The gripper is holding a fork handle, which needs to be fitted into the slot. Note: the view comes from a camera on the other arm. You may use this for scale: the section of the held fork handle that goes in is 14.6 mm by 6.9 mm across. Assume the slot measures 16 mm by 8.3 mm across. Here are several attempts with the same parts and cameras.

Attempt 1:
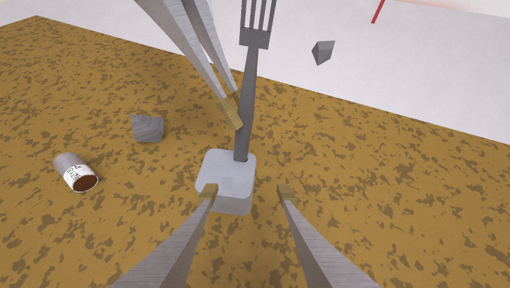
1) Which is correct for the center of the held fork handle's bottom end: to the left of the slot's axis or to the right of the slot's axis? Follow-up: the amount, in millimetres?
1.0 mm left
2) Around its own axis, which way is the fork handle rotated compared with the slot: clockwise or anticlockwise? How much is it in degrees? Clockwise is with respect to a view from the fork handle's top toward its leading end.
1° anticlockwise
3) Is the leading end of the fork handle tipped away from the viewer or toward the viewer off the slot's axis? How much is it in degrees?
4° toward
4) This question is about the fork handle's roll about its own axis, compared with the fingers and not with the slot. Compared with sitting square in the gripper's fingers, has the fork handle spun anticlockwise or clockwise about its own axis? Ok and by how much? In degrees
28° anticlockwise
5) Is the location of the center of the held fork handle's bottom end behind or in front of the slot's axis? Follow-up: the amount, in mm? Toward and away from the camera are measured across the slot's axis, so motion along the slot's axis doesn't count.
3.3 mm in front
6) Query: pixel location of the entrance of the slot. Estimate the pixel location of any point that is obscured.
(240, 158)
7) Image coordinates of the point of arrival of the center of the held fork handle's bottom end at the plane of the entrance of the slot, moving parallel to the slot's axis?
(239, 161)
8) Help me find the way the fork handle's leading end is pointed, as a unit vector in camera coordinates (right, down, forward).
[-0.12, 0.67, 0.73]

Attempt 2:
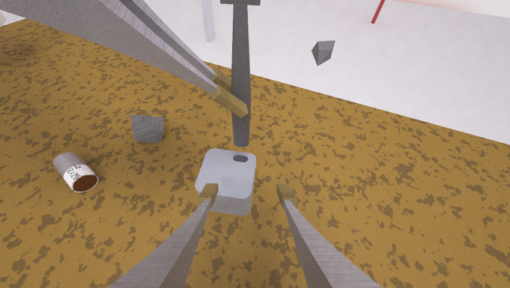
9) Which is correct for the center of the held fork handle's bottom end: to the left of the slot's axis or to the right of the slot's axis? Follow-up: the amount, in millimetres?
1.1 mm right
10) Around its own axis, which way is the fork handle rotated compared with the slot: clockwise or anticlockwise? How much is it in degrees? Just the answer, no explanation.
7° anticlockwise
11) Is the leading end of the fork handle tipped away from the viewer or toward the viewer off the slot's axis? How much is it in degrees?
4° away
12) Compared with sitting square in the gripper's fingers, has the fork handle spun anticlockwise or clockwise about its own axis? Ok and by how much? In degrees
12° clockwise
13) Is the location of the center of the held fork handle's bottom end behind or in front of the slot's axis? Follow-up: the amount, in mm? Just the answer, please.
4.0 mm in front
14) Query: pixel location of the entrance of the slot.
(240, 158)
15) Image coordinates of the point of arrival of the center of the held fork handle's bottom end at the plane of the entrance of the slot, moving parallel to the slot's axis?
(241, 161)
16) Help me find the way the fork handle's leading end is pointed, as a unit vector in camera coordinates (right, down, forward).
[-0.04, 0.57, 0.82]

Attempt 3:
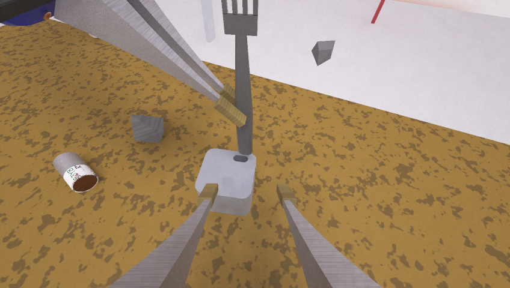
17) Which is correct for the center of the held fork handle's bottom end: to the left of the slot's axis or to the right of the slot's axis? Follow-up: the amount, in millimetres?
5.2 mm right
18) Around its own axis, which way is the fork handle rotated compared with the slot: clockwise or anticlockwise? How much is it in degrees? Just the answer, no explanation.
1° anticlockwise
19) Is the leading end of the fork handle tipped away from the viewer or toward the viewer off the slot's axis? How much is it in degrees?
1° away
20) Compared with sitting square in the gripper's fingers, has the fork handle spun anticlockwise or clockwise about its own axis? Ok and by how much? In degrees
1° anticlockwise
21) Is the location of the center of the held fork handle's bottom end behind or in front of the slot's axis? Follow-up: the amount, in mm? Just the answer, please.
1.0 mm in front
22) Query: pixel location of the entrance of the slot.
(240, 158)
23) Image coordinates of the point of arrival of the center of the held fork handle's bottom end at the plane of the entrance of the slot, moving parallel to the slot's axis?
(245, 159)
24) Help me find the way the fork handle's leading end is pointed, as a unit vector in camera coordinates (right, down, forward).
[0.00, 0.61, 0.79]

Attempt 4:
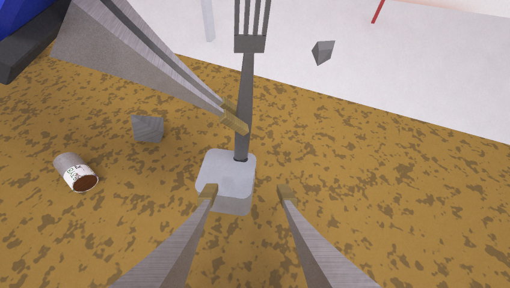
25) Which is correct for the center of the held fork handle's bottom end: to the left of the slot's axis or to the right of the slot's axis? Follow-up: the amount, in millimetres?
0.2 mm right
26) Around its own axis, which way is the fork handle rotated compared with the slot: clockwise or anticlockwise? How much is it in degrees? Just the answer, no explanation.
17° anticlockwise
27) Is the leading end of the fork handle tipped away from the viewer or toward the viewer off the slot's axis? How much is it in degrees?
1° away
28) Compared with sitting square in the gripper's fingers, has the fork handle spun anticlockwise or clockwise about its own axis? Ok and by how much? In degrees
0°
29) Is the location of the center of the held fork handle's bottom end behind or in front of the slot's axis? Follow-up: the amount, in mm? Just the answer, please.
0.0 mm
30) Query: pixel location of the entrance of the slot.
(240, 158)
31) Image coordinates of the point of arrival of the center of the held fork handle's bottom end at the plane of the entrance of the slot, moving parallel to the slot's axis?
(240, 158)
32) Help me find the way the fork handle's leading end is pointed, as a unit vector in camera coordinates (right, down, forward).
[-0.08, 0.61, 0.79]
